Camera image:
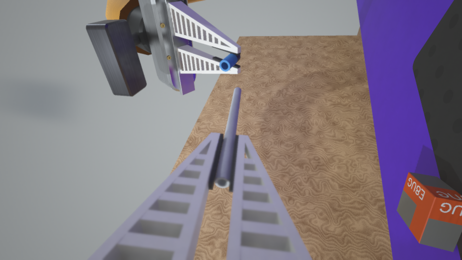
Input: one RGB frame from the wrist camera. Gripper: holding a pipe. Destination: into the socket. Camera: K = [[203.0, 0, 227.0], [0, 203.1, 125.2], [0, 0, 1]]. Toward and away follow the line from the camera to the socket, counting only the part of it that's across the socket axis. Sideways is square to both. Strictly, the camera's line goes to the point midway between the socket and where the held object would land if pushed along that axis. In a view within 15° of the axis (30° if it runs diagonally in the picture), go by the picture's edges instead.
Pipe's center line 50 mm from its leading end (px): (233, 118)
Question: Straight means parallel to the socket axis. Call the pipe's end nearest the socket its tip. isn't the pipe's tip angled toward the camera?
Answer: no
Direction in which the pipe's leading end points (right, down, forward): [0.10, -0.50, 0.86]
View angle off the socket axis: 33°
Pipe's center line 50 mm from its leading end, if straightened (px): (210, 124)
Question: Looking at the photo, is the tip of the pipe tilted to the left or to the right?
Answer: To the left.
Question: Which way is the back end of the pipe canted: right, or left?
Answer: It's canted right.
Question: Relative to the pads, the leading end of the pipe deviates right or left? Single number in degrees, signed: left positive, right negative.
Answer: 0
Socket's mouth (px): (224, 66)
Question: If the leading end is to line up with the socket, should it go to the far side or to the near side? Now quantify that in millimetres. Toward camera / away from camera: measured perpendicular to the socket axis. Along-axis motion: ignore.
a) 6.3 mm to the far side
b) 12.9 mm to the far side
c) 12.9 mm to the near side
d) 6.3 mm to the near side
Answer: d
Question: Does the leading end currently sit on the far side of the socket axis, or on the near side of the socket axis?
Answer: Far side
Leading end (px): (237, 90)
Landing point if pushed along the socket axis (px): (238, 89)
